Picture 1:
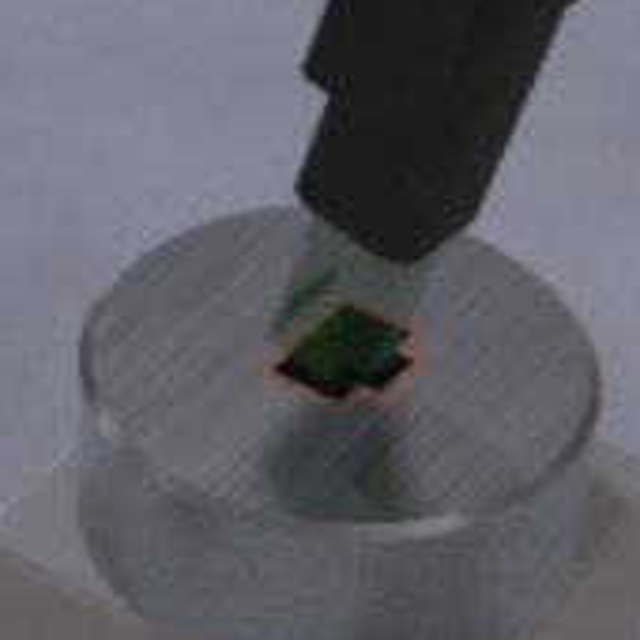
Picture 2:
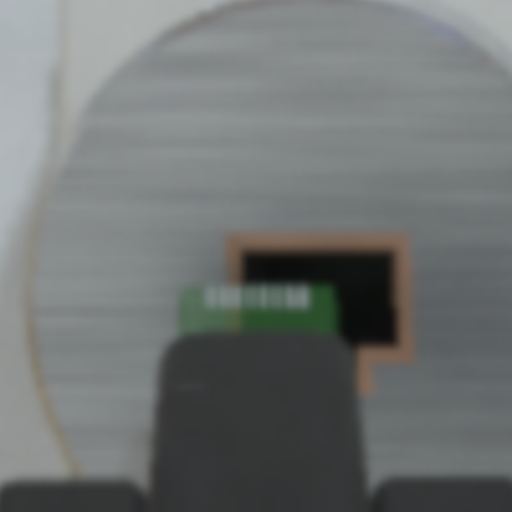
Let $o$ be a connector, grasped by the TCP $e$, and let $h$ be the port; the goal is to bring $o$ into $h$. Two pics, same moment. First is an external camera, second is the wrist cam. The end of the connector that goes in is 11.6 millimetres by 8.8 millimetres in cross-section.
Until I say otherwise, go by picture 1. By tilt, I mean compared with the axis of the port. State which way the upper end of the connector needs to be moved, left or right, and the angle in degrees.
Left, 14 degrees
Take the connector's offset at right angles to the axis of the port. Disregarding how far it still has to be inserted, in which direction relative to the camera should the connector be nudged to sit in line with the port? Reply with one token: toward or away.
away
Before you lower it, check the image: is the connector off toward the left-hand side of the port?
Yes
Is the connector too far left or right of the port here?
left
